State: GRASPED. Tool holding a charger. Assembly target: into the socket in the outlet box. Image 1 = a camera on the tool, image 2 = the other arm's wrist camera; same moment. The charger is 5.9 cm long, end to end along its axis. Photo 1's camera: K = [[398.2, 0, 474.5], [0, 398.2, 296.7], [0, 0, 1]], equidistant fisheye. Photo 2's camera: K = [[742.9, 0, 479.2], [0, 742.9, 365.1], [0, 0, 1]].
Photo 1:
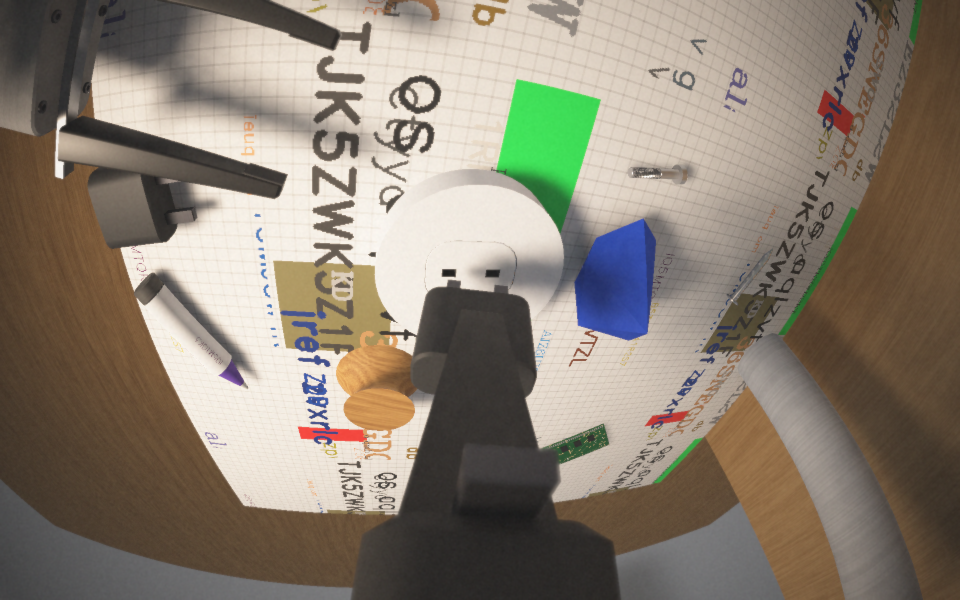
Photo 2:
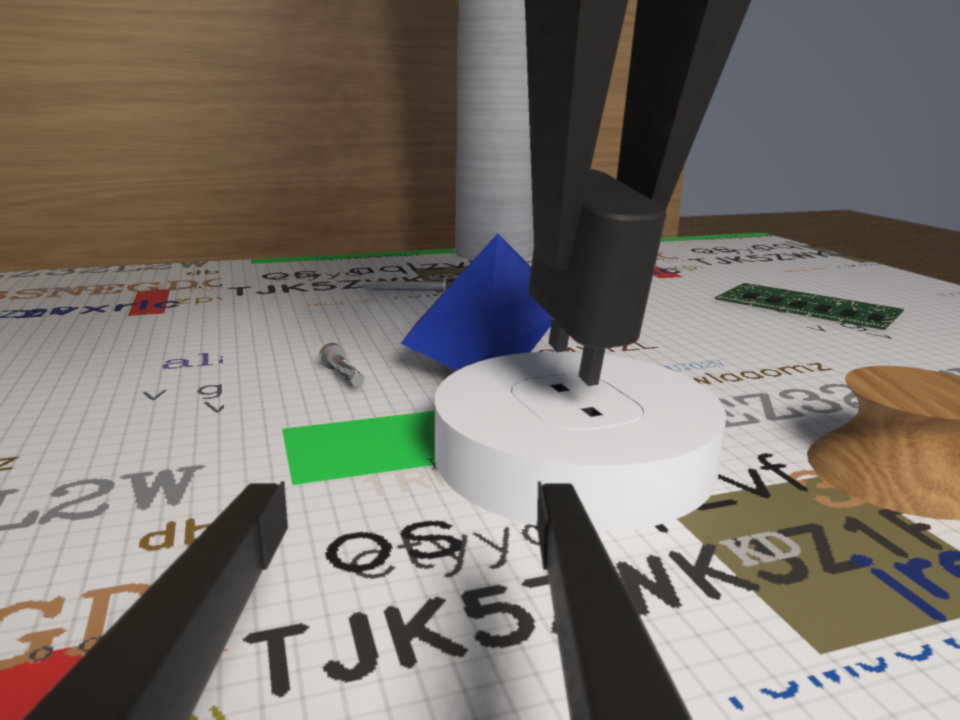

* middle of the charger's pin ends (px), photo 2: (572, 364)
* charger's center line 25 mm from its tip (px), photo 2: (583, 295)
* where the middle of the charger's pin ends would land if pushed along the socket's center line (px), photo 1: (473, 270)
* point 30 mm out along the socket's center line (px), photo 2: (580, 313)
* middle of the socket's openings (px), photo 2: (575, 399)
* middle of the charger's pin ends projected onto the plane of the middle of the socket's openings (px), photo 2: (570, 398)
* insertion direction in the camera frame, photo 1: [-0.16, -0.61, 0.78]

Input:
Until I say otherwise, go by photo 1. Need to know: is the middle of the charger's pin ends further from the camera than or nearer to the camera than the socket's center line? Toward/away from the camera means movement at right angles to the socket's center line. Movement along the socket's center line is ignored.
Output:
nearer

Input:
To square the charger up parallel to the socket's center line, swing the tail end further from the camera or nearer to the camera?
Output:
further

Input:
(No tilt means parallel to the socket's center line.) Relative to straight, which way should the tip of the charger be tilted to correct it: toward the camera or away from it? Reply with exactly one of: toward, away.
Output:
toward
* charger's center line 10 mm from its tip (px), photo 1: (476, 298)
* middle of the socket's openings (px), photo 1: (471, 273)
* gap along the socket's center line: 12.3 mm

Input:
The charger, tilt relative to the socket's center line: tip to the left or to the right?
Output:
right

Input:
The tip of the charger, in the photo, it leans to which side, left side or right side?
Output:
right
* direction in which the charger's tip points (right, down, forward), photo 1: [0.03, -0.60, 0.80]
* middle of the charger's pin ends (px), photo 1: (477, 285)
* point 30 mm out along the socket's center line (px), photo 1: (481, 311)
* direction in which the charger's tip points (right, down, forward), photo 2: [-0.08, 0.86, 0.51]

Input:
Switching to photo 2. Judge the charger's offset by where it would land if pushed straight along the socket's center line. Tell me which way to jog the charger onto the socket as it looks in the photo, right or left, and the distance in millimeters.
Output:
Right, 1.7 millimeters

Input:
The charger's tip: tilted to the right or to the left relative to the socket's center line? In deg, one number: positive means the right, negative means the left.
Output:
-5
